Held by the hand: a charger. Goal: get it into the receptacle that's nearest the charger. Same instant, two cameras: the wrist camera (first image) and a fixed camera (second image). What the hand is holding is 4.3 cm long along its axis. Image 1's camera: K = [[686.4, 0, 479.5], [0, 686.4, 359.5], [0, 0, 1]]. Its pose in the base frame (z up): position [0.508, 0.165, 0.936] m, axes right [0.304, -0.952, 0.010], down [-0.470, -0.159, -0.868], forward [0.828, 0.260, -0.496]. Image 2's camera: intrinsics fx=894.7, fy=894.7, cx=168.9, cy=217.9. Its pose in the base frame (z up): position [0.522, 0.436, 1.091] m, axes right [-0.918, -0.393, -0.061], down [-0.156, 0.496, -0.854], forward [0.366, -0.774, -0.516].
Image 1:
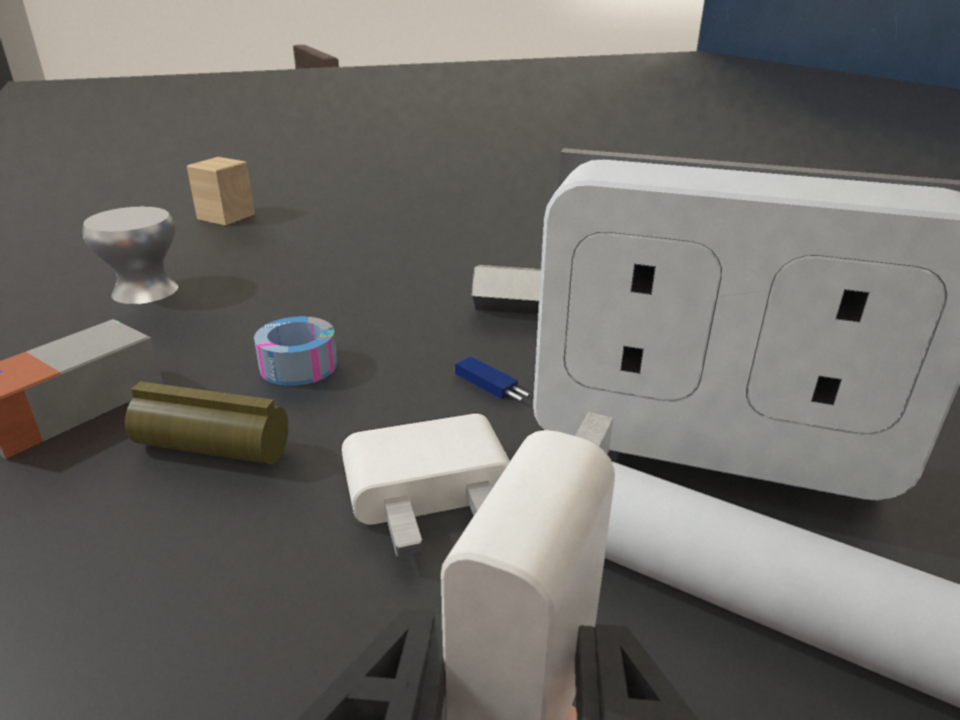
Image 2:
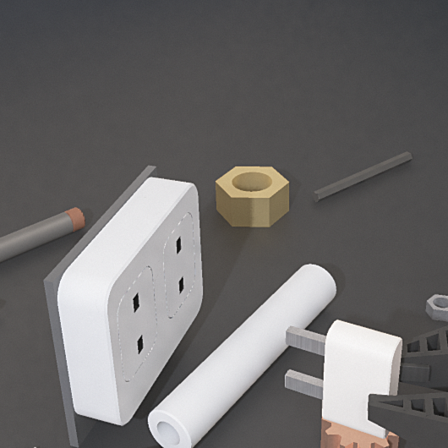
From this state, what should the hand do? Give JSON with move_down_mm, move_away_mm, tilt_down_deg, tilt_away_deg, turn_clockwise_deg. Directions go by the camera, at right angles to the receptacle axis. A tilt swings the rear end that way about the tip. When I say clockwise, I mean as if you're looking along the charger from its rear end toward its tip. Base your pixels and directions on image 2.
{"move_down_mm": 0.0, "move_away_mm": 0.0, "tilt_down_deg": -5, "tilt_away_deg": 5, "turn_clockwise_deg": 0}
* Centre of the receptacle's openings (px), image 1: [637, 320]
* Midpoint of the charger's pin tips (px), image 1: [593, 482]
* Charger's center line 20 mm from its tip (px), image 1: [554, 564]
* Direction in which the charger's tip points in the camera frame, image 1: [0.41, -0.45, 0.79]
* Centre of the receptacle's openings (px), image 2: [138, 324]
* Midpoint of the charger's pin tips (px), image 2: [286, 356]
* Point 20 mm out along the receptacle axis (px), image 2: [182, 333]
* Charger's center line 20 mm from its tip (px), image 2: [335, 371]
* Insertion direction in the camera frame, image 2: [-0.92, -0.16, 0.37]
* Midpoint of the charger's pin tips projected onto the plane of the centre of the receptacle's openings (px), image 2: [138, 324]
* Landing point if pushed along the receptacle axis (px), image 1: [637, 321]
